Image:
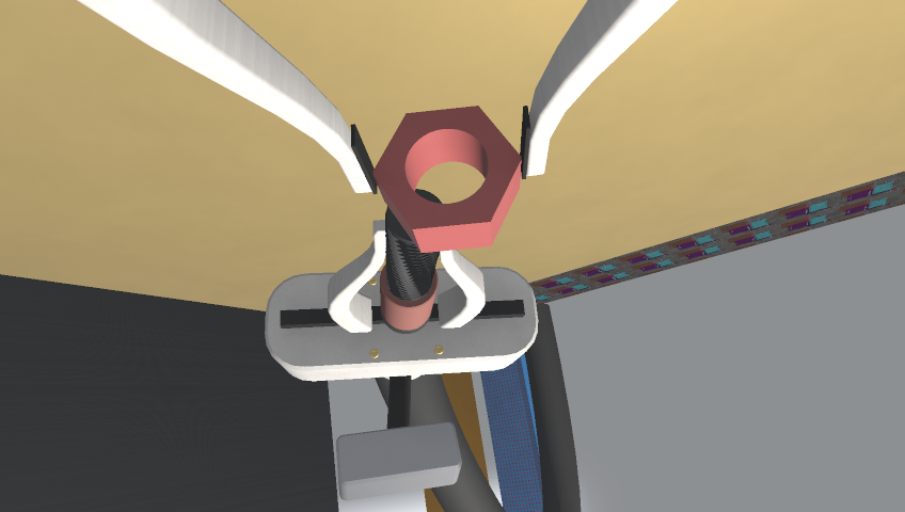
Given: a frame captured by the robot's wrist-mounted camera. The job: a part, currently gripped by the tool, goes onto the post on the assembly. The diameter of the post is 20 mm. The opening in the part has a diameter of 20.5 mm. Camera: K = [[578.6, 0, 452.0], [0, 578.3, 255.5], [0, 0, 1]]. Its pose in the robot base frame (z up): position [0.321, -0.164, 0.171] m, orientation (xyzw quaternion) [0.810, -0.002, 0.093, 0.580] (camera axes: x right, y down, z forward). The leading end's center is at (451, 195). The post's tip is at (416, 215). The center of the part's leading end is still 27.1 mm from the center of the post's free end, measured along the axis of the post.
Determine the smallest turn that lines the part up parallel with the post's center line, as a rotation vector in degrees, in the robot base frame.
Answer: [1, 0, -10]
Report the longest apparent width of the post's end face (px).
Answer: 57
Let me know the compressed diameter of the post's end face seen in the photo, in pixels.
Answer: 52
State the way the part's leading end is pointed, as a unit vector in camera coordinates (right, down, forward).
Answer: [0.07, 0.33, 0.94]
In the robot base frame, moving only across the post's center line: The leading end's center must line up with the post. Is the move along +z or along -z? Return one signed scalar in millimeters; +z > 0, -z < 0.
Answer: -7.0
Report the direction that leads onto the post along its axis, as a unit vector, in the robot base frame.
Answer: [0.00, -1.00, 0.02]
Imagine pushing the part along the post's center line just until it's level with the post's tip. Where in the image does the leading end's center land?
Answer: (443, 233)
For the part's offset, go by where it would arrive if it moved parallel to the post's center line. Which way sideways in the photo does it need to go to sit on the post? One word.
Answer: left
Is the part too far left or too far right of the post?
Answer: right
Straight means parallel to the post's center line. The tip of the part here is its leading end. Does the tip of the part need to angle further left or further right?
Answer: Further left
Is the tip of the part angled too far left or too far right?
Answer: Too far right
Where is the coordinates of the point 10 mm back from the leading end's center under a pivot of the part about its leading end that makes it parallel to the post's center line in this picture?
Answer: (455, 177)
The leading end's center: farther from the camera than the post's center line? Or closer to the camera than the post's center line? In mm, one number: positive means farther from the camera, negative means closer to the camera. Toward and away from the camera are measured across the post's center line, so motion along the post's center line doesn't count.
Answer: -4.5
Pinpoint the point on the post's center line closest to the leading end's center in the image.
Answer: (420, 174)
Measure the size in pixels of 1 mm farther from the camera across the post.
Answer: 2.9
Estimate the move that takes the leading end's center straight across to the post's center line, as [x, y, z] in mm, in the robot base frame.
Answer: [-7.6, -0.1, -7.0]
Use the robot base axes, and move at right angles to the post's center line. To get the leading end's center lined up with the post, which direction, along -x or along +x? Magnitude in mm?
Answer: 7.6 mm -x
